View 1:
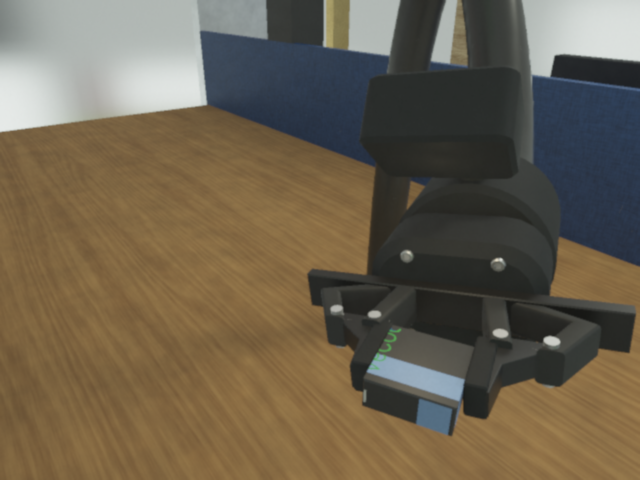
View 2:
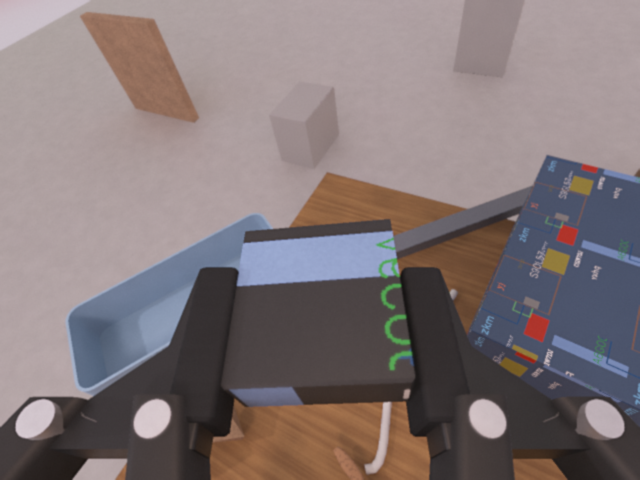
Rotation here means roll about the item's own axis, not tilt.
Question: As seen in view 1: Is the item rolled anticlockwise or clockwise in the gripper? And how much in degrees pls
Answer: 7.6° clockwise

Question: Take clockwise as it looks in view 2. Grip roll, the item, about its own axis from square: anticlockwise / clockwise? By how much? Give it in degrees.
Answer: 7.6° anticlockwise

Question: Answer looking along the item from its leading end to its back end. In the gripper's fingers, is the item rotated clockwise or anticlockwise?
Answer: clockwise
